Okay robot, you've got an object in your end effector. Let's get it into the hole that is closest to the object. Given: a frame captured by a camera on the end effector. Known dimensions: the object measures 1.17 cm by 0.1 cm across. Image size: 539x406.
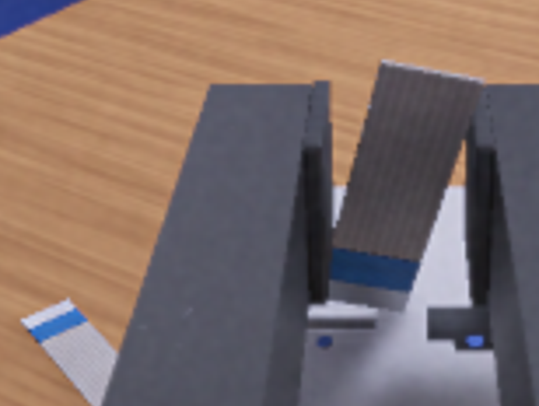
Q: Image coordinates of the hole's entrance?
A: [326, 322]
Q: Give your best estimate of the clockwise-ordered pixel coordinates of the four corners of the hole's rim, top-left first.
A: [279, 318], [374, 318], [373, 327], [278, 327]
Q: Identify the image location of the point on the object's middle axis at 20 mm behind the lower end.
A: [393, 197]
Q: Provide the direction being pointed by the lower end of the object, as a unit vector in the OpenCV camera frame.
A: [-0.22, 0.77, 0.60]
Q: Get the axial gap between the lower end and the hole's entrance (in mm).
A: 2
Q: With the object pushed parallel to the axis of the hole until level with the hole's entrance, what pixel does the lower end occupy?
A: [360, 312]
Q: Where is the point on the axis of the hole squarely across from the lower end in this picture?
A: [326, 313]
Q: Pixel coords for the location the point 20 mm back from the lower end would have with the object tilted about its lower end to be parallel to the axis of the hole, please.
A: [358, 172]
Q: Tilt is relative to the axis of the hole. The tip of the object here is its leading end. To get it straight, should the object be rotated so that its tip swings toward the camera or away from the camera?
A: Toward the camera
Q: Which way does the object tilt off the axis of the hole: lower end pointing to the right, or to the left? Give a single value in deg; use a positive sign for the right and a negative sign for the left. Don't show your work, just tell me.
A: -12
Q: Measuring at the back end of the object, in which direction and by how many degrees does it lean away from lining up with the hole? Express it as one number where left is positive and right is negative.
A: -12°
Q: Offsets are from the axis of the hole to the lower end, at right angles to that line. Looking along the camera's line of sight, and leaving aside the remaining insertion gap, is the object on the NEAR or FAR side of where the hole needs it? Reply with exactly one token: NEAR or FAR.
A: FAR
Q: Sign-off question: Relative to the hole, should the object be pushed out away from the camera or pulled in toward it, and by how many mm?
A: In toward the camera, 2 mm
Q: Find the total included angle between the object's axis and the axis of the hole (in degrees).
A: 18
